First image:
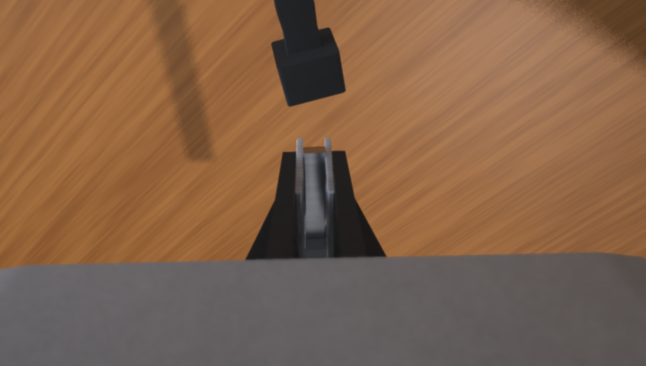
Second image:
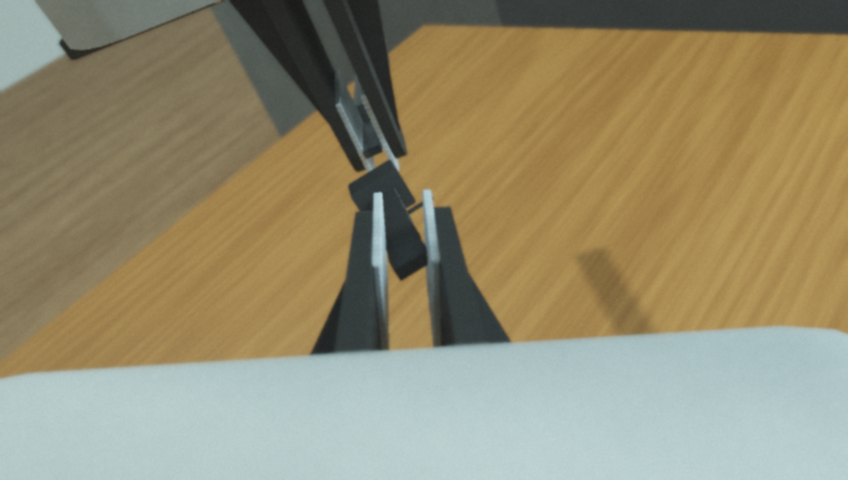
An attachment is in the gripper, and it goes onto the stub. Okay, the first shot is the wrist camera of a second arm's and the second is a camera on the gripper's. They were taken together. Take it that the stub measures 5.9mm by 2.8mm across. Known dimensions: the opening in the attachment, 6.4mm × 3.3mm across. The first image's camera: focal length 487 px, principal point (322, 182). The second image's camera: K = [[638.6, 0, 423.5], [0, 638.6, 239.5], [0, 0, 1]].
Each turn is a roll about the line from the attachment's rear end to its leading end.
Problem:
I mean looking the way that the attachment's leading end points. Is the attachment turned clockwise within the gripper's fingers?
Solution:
No
